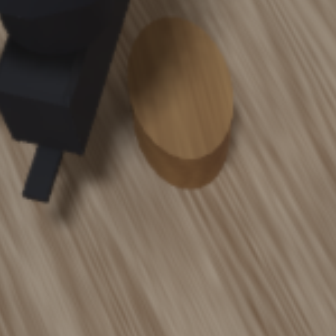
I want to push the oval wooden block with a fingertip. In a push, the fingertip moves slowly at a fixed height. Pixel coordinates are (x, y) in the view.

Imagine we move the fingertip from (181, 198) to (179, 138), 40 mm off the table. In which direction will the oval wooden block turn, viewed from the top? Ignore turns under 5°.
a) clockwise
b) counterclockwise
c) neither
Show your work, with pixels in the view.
In the view, it goes mostly up.
The center of mass is at (180, 104). Projected to the push's height, it's at (180, 89).
The push's line passes through the center of mass.
Pushing up, through the center of mass, slides it with almost no turn.
Answer: c
